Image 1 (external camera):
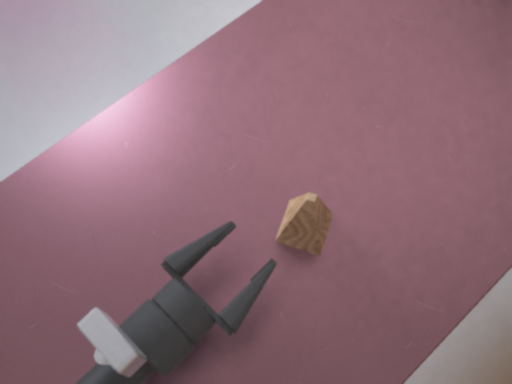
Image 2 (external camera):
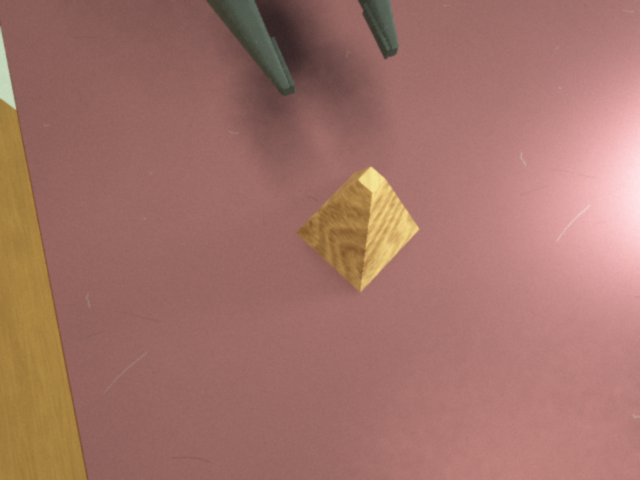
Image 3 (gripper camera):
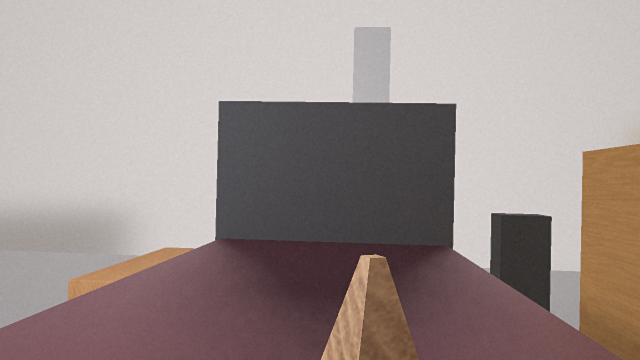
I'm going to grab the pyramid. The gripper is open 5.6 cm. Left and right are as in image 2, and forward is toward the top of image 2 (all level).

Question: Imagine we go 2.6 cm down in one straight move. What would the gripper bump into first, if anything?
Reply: Nothing
